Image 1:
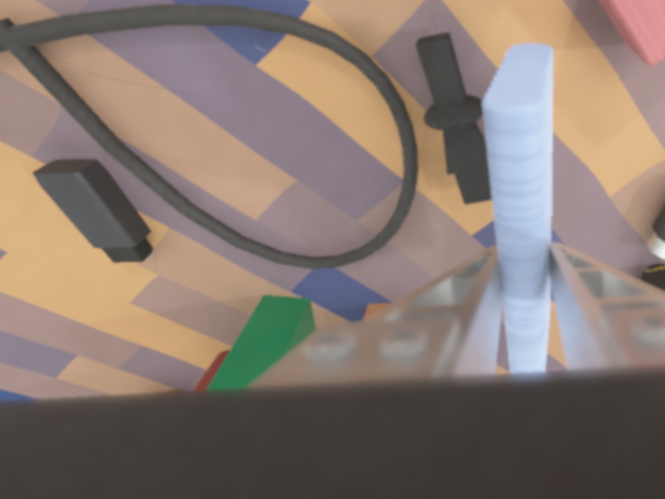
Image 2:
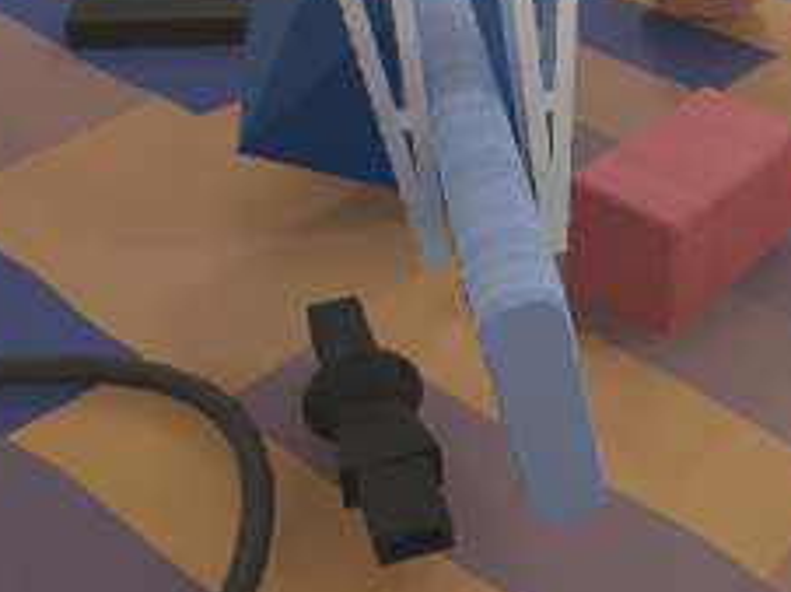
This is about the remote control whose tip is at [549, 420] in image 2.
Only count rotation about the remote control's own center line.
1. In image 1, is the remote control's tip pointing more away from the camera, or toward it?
Away

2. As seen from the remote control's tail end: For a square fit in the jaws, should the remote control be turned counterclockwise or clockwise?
Counterclockwise

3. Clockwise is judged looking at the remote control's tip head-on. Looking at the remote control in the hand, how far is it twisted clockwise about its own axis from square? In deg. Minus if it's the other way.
-8
